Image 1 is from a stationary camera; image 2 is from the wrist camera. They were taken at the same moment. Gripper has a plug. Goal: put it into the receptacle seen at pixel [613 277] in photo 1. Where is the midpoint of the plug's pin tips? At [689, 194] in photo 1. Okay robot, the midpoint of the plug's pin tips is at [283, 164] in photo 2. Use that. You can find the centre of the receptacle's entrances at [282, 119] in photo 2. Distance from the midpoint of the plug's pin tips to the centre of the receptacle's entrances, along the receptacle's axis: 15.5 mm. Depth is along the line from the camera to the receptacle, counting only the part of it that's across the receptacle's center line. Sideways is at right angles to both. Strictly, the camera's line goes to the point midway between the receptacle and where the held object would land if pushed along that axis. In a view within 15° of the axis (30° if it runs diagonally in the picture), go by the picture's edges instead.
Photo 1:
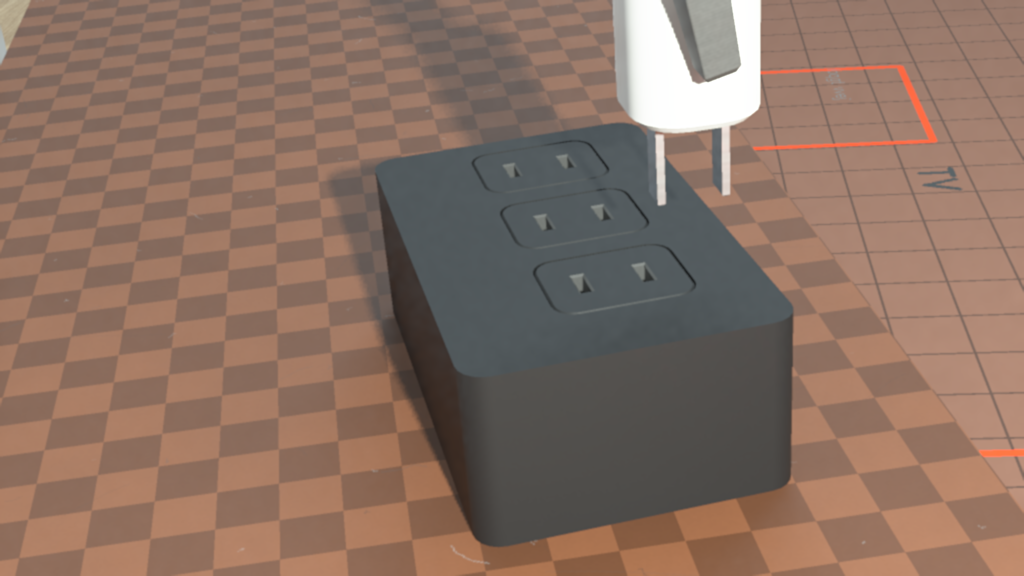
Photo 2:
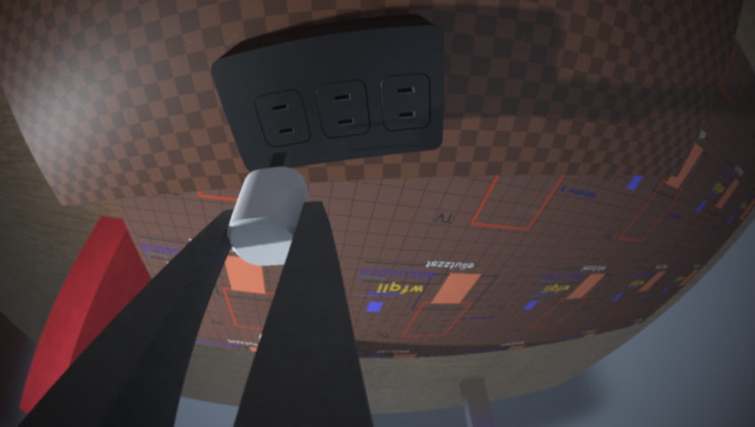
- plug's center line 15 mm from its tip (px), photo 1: [687, 122]
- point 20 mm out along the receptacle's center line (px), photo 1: [608, 184]
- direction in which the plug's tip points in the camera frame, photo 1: [0.07, 0.88, 0.47]
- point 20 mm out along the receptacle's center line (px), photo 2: [274, 140]
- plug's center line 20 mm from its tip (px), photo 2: [276, 192]
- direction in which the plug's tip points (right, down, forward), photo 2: [-0.08, -0.69, 0.72]
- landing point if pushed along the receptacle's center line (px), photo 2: [288, 147]
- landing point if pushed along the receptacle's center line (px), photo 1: [690, 266]

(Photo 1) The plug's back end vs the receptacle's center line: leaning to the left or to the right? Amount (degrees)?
0°

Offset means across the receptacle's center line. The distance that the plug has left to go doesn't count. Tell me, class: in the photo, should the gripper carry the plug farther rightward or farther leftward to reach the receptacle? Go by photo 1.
It should carry it farther leftward.

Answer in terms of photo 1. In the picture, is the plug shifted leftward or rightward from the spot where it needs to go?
It's shifted rightward.

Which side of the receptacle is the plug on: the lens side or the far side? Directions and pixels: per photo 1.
the far side

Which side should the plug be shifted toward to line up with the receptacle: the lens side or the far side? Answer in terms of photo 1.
the lens side

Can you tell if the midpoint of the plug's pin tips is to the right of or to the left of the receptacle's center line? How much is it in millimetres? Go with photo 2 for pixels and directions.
7.0 mm right

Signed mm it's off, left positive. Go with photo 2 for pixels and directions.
-7.0 mm
